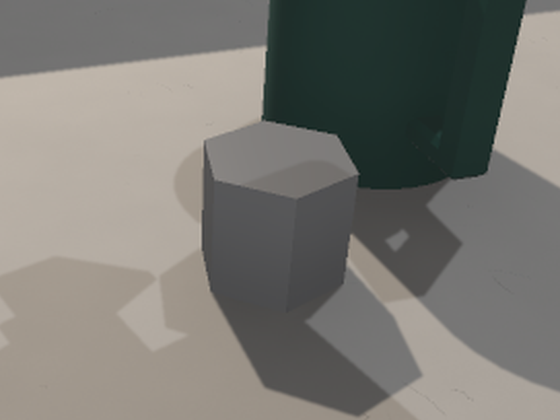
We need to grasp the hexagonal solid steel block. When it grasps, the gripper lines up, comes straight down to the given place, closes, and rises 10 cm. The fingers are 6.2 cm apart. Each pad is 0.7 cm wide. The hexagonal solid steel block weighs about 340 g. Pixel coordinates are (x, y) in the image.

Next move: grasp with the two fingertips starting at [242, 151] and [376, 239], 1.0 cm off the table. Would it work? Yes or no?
No
